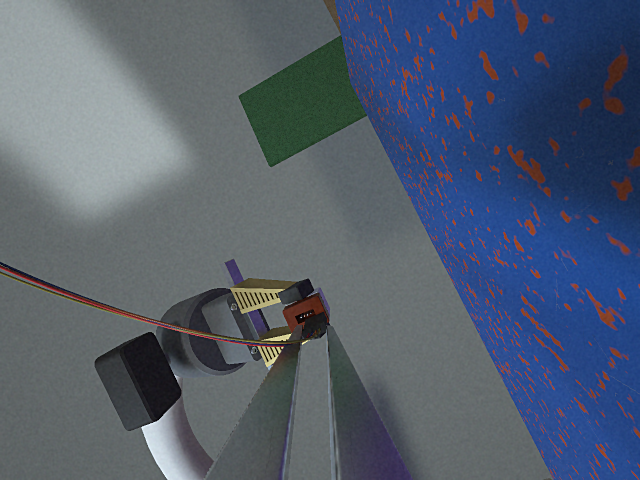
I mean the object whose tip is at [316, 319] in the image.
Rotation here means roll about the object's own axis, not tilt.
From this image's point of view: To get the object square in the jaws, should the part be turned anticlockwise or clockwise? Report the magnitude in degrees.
Clockwise, 27°
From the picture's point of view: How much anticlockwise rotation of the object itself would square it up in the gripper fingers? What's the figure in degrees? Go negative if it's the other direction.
-27
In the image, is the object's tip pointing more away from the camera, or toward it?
Away
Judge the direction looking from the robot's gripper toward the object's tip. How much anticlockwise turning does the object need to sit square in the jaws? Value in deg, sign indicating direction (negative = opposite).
-27
